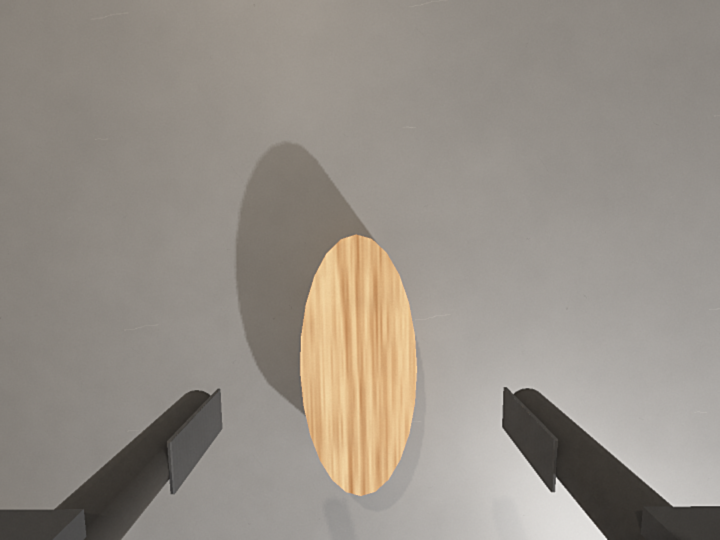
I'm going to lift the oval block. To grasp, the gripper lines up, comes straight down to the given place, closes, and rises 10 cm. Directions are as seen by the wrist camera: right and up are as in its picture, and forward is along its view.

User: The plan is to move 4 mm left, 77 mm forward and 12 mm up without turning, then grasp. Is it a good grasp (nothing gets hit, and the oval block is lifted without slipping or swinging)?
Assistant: No

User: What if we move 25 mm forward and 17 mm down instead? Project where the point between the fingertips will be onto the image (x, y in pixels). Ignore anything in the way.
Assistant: (361, 421)

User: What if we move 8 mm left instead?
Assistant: (339, 407)

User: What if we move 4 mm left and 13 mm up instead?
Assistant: (350, 370)

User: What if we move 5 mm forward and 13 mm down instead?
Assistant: (361, 437)
